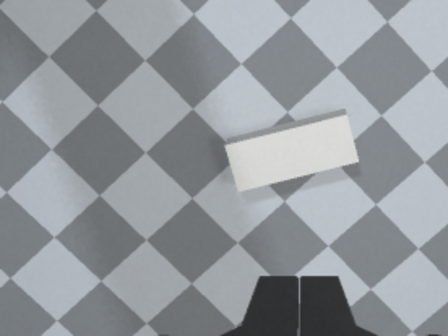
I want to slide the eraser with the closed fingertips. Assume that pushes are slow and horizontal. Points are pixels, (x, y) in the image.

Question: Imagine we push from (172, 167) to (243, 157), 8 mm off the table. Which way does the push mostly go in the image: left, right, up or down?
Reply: right

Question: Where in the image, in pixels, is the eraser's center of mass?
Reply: (292, 149)

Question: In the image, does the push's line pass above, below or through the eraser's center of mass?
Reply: Through it

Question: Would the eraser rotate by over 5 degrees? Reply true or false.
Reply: false
